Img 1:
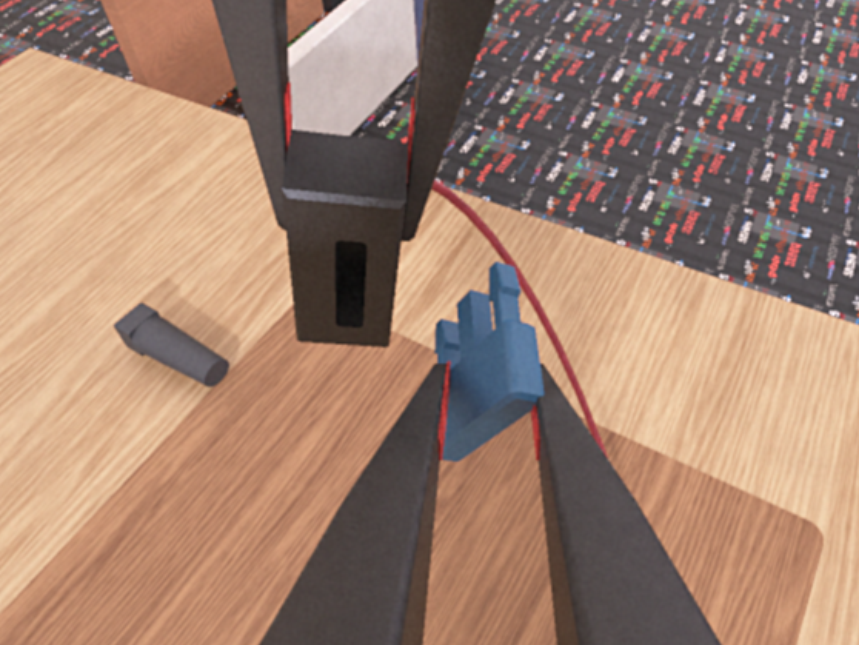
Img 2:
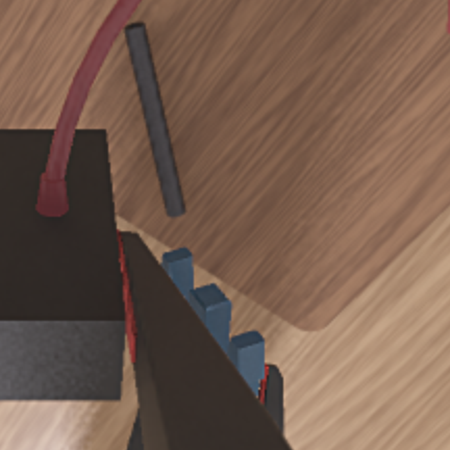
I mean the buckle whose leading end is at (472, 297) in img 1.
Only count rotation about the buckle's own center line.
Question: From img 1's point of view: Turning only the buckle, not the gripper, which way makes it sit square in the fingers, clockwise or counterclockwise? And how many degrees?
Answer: counterclockwise, 31°
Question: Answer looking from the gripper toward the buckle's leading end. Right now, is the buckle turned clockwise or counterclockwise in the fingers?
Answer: clockwise
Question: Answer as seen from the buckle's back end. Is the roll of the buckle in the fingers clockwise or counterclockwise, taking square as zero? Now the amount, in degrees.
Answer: clockwise, 31°
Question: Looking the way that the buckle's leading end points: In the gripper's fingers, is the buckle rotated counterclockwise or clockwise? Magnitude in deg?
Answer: clockwise, 31°
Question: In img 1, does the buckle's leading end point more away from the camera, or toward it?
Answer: away
